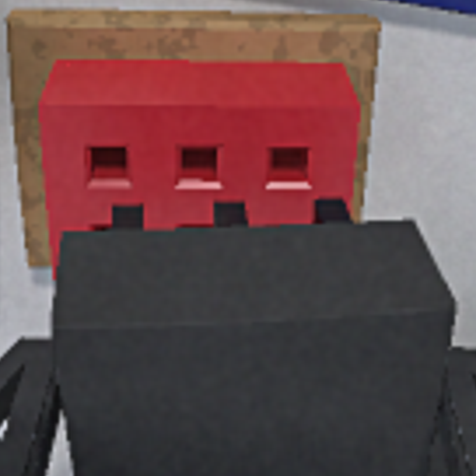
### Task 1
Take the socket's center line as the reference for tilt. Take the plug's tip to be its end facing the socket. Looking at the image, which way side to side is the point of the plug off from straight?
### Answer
Left

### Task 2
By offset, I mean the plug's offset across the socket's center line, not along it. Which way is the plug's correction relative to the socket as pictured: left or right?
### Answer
Left

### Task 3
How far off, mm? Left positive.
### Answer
-3.5 mm
